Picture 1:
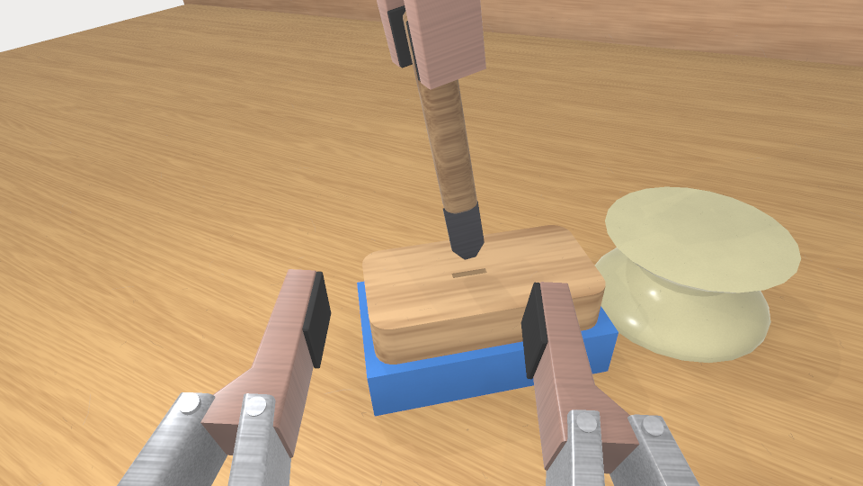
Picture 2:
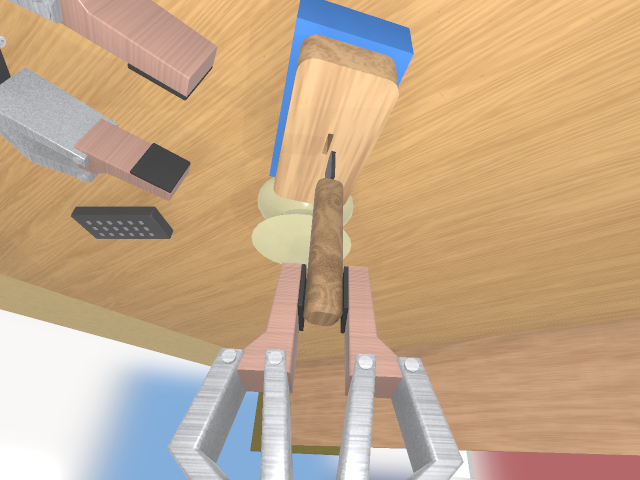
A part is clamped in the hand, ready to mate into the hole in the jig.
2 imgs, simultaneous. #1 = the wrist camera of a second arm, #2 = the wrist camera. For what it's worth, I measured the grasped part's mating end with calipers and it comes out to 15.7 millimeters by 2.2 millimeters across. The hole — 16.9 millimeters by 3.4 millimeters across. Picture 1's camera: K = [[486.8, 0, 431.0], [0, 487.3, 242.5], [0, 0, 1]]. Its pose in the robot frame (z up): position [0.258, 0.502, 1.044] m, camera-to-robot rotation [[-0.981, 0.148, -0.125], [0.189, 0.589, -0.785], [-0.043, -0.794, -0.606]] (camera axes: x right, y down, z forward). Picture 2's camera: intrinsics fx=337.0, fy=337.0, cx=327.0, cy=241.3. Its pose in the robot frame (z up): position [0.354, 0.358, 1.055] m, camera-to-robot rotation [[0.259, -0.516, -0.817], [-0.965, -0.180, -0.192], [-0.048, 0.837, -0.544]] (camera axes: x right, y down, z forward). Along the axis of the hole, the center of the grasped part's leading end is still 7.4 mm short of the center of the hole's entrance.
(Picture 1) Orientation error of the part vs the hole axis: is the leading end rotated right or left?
Right
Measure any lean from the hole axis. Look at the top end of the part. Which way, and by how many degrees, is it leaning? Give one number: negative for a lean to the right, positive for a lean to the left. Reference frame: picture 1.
+8°
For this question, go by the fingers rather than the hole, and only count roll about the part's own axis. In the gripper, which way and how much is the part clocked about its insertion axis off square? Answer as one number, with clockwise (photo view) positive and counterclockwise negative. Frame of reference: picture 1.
14°
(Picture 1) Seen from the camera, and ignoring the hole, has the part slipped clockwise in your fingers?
Yes
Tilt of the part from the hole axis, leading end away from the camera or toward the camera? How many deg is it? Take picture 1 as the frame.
Away, 4°
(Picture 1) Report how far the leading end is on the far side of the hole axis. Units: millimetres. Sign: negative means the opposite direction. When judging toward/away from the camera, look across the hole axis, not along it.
3
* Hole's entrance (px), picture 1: x=469, y=273
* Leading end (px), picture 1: x=470, y=257
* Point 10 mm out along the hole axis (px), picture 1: x=469, y=257
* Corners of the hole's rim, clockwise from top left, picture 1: x=451, y=273, x=485, y=268, x=487, y=272, x=453, y=278
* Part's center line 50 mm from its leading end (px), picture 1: x=453, y=170
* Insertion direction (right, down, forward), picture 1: [0.04, 0.79, 0.61]
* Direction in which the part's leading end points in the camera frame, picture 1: [0.19, 0.75, 0.64]
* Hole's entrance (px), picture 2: x=327, y=144
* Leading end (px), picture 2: x=330, y=154
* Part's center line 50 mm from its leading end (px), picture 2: x=327, y=209
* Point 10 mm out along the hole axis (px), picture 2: x=326, y=155
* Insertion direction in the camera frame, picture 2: [0.05, -0.84, 0.54]
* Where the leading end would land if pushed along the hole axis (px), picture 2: x=331, y=146
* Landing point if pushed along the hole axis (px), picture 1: x=470, y=269
